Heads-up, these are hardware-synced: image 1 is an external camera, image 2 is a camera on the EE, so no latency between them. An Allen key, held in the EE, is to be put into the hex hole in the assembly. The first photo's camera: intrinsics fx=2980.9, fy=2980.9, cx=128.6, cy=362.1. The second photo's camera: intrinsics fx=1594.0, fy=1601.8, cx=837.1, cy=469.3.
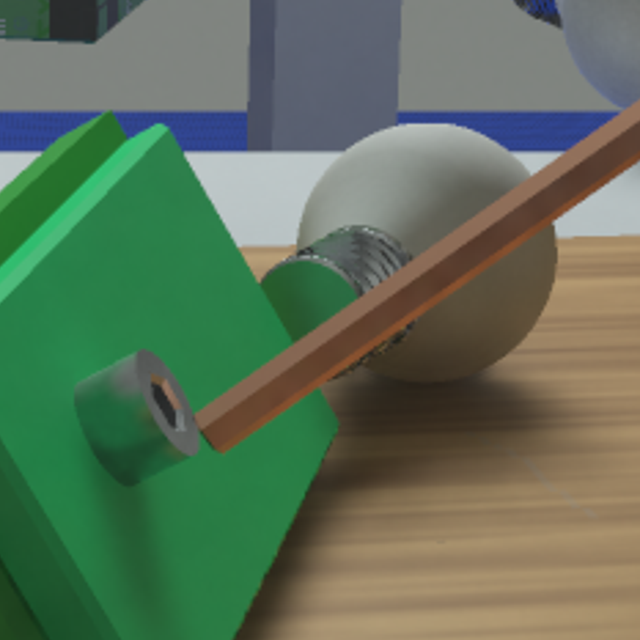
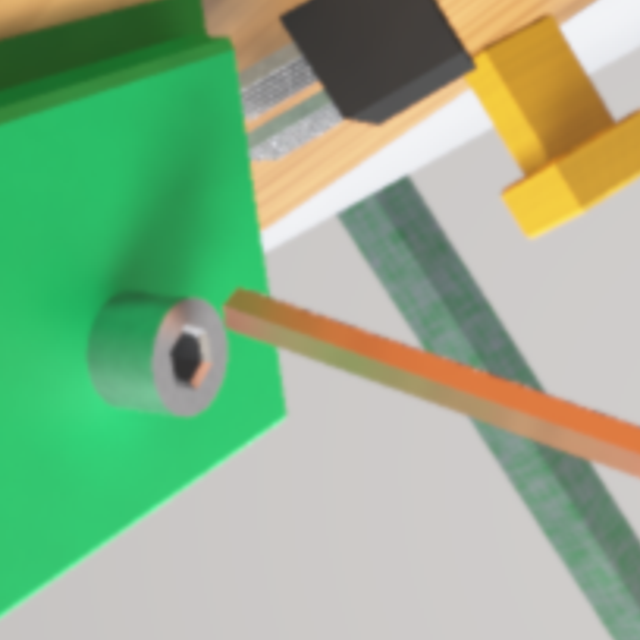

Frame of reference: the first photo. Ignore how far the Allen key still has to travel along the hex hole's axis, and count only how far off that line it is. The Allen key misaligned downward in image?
Yes

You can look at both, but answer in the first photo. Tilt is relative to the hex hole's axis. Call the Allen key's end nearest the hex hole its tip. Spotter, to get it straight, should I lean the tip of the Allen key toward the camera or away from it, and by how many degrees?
Away from the camera, 10°

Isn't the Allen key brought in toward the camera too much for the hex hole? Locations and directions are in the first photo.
Yes

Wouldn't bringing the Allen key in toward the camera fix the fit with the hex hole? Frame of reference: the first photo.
No

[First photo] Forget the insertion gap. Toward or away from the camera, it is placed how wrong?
Too much toward the camera

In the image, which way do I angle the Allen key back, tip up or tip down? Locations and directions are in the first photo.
Tip up

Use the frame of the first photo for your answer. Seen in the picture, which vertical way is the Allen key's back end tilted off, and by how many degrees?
Up, 8°
